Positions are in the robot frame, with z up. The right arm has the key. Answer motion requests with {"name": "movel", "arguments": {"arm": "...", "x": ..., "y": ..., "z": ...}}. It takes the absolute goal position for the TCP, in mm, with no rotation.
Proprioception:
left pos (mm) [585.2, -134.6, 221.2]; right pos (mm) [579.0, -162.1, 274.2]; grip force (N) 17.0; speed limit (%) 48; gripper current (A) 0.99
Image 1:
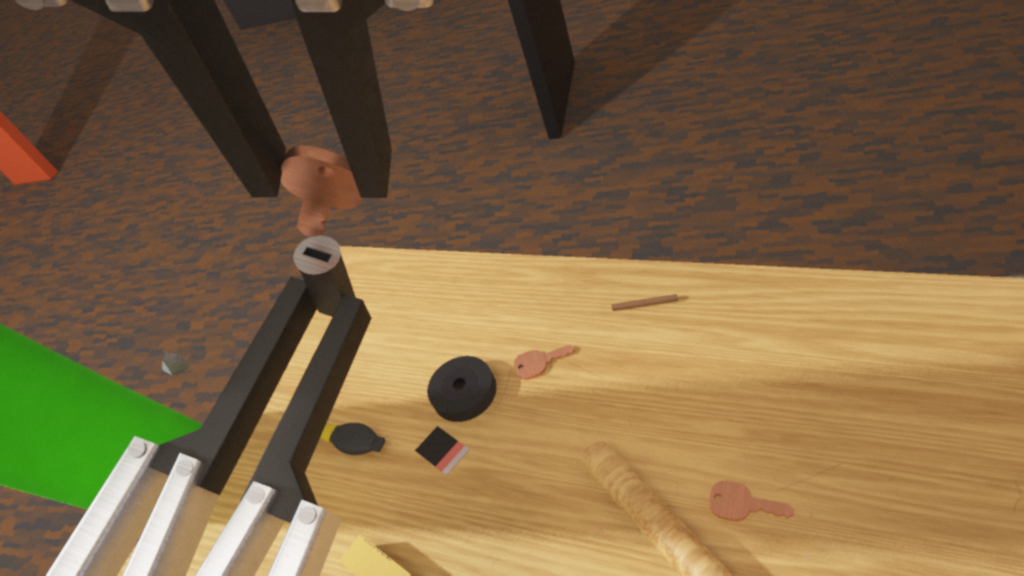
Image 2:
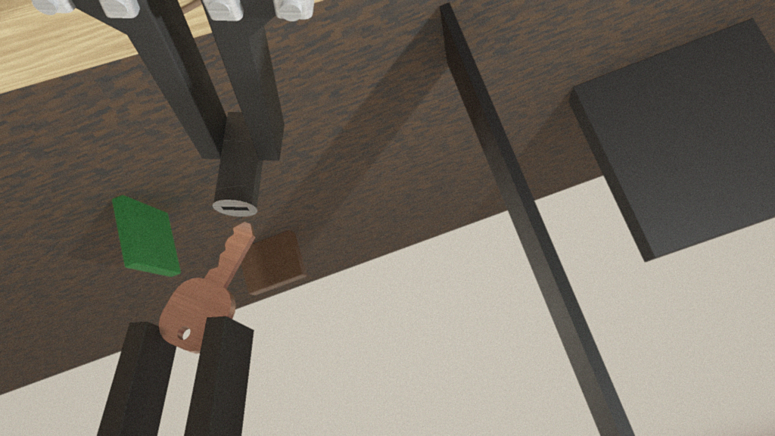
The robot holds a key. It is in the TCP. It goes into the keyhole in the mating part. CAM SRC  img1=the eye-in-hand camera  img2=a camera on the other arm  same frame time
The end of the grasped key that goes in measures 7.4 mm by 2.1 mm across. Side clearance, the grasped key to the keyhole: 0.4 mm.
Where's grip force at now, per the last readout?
17.0 N

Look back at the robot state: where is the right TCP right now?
[579.0, -162.1, 274.2]
